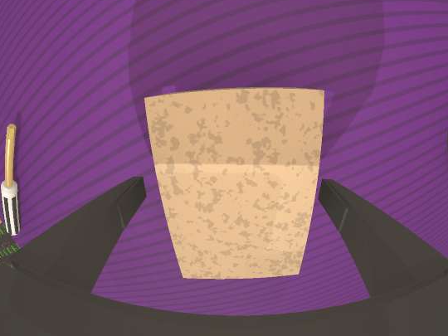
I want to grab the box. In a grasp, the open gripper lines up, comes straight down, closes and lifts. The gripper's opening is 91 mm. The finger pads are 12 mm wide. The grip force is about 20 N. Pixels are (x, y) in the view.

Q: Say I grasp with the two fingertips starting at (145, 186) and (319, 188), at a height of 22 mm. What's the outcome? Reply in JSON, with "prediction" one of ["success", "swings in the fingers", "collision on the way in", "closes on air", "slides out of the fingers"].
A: {"prediction": "success"}
